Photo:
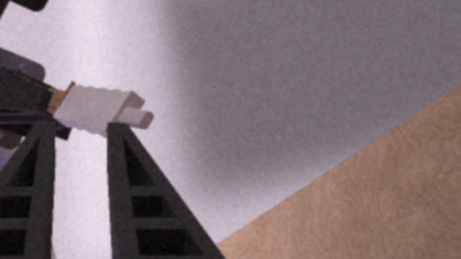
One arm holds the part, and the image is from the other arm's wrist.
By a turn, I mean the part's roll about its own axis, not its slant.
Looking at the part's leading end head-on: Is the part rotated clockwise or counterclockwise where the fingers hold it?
Clockwise
